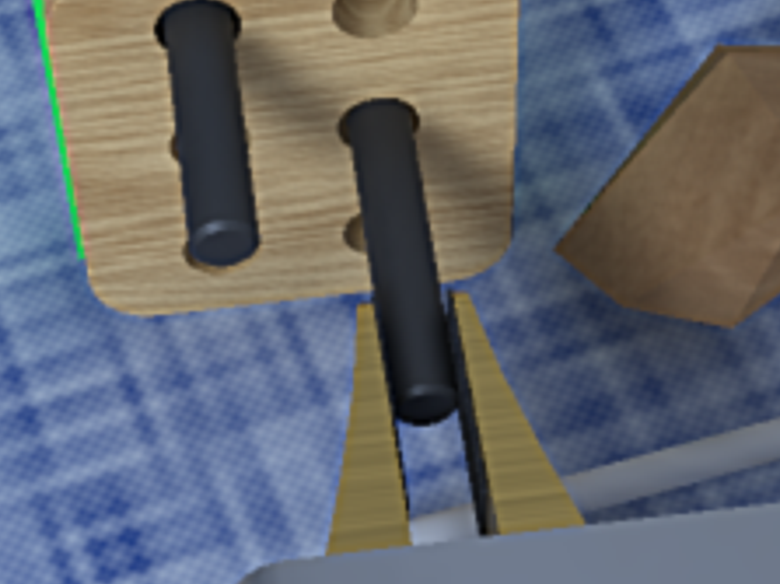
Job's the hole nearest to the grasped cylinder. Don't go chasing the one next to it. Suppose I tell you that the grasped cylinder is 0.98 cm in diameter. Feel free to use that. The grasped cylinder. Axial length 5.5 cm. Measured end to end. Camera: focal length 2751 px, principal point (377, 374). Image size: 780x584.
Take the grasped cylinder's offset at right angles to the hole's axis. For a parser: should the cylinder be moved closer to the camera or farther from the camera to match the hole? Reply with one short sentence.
It should be moved farther from the camera.
